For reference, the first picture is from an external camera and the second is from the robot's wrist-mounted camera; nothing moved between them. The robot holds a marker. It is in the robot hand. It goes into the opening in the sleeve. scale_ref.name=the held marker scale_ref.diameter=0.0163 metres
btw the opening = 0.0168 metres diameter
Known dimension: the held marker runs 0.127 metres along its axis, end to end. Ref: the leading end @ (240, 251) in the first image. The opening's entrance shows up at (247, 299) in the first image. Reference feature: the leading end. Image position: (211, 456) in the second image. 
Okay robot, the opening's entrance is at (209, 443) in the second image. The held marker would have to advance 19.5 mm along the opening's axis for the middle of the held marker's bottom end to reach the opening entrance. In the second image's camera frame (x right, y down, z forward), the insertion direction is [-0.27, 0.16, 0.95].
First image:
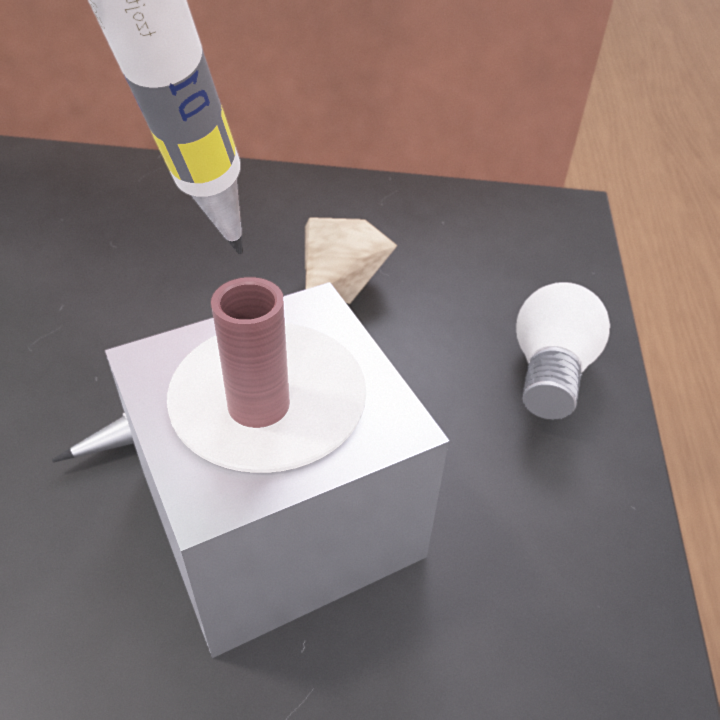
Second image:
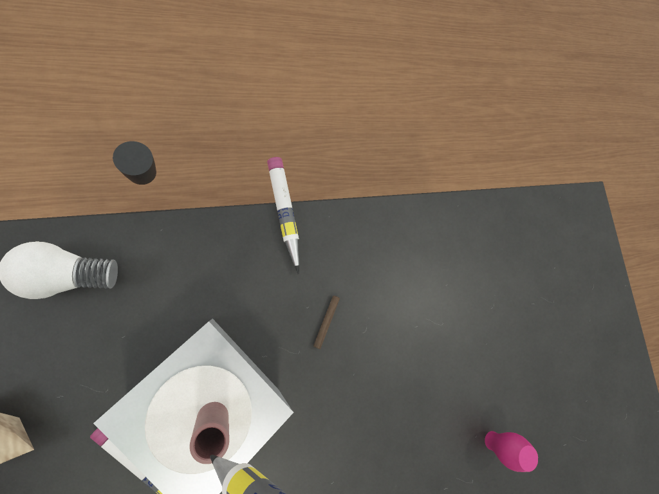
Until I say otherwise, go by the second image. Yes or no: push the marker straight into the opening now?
No. Tilt the marker's rear end 21° left, pivoting on its leading end. Move the marker 1.7 mm left. Then slide it straight in.
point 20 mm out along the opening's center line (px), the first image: (241, 246)
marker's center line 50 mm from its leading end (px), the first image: (190, 129)
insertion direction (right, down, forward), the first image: [-0.03, 0.70, 0.71]
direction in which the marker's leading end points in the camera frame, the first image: [0.07, 0.41, 0.91]
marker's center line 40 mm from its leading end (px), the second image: (243, 486)
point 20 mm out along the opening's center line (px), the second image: (208, 457)
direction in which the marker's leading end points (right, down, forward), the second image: [-0.60, 0.14, 0.78]
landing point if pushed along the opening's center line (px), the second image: (212, 442)
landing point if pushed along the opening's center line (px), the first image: (245, 303)
